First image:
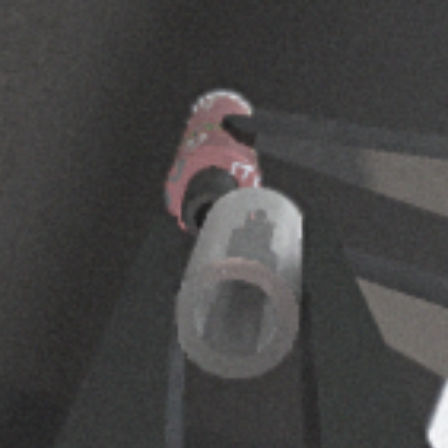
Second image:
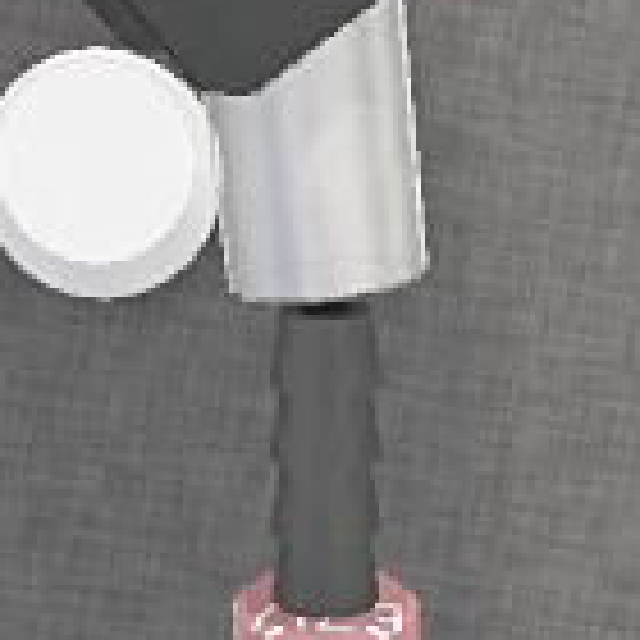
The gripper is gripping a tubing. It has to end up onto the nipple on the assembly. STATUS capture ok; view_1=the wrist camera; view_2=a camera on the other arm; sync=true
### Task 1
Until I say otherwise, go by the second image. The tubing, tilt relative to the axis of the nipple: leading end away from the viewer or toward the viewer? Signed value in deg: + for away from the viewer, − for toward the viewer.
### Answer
-2
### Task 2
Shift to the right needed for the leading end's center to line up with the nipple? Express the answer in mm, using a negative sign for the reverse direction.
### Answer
-0.1
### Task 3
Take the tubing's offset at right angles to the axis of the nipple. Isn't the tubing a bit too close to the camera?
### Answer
Yes
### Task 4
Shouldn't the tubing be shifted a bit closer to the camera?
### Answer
No
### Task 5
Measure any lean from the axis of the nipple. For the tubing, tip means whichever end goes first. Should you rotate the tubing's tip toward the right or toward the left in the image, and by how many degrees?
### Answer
Toward the left, 6°
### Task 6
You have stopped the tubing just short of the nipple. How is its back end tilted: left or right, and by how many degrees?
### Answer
Left, 6°
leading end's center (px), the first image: [254, 237]
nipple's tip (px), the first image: [209, 217]
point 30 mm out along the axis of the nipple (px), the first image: [203, 270]
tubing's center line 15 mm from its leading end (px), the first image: [245, 277]
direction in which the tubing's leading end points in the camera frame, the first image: [0.08, -0.21, 0.98]
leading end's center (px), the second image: [328, 278]
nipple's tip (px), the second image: [325, 307]
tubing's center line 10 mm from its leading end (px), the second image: [307, 99]
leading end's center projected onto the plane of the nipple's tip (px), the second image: [328, 332]
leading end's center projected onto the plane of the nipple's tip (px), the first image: [253, 232]
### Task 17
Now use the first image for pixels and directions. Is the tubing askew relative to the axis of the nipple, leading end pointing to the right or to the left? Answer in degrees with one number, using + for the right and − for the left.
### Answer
4
